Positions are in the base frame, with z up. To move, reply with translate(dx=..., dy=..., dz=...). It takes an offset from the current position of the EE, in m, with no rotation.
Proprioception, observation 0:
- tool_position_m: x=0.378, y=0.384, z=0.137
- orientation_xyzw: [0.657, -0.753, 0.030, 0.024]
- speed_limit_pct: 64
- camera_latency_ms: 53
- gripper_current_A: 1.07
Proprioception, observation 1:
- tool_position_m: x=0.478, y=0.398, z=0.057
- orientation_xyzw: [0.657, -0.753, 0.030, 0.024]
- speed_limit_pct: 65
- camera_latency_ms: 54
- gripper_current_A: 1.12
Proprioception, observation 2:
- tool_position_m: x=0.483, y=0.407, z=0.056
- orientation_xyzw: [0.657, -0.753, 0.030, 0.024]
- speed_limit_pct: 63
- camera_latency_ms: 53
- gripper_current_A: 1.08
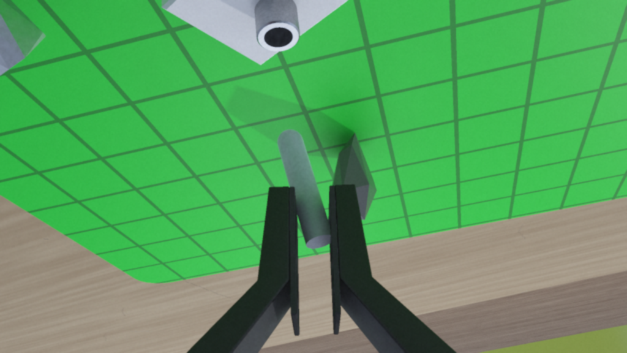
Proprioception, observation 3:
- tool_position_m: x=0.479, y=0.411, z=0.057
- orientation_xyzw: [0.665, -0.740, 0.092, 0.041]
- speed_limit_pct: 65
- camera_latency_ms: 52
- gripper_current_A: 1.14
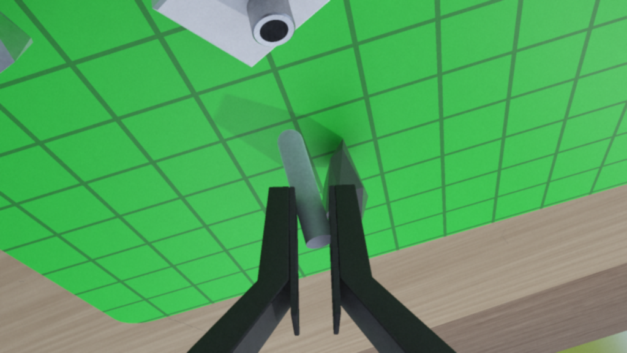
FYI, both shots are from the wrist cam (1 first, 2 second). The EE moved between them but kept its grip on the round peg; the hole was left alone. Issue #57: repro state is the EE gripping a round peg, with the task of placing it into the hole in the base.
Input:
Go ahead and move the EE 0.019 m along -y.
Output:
translate(dx=0.000, dy=-0.019, dz=0.000)
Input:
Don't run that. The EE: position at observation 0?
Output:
x=0.378, y=0.384, z=0.137
